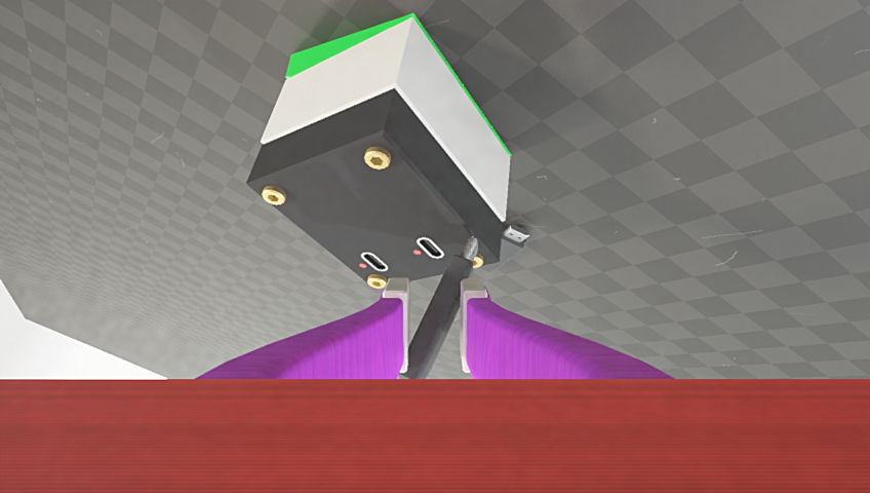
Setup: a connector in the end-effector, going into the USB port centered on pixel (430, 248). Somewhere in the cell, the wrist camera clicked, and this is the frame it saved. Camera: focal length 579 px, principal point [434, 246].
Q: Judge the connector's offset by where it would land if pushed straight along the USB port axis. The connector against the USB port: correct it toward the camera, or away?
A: away
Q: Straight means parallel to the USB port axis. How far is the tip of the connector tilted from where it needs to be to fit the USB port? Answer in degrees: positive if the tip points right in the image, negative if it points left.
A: +16°
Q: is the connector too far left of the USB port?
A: no
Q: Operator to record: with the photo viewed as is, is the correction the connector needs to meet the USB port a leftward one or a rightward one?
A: Leftward
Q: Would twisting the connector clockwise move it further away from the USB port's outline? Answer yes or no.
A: Yes
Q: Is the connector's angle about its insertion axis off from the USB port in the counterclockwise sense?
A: No.
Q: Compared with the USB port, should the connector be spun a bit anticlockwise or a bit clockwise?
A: anticlockwise
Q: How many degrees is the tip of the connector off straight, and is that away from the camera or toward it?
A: 10°, toward the camera
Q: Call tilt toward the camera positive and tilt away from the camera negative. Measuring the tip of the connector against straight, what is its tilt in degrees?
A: +10°
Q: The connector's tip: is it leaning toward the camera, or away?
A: toward
